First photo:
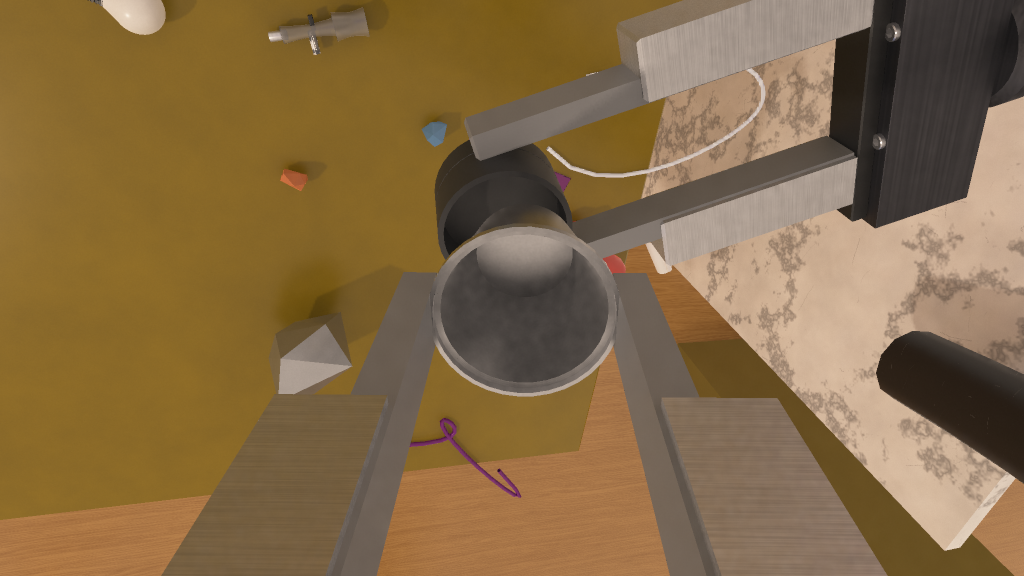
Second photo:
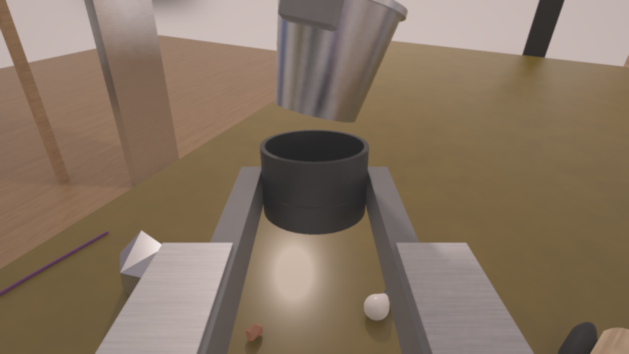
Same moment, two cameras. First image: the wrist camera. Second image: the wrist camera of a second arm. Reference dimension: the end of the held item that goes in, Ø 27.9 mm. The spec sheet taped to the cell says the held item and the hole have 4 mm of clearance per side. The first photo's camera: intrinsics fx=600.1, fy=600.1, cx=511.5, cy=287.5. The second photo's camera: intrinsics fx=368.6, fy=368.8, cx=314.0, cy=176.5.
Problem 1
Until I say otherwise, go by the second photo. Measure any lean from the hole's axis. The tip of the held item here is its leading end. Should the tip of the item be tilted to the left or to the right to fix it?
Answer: The tip should be tilted to the right.

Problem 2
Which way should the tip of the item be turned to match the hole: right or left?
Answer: Right

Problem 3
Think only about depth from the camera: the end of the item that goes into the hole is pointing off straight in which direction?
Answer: Toward the camera

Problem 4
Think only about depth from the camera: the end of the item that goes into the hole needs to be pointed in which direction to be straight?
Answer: Away from the camera

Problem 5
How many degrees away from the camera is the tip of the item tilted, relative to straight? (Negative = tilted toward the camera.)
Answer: -6°

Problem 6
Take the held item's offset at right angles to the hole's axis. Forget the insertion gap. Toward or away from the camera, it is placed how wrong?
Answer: Too much toward the camera
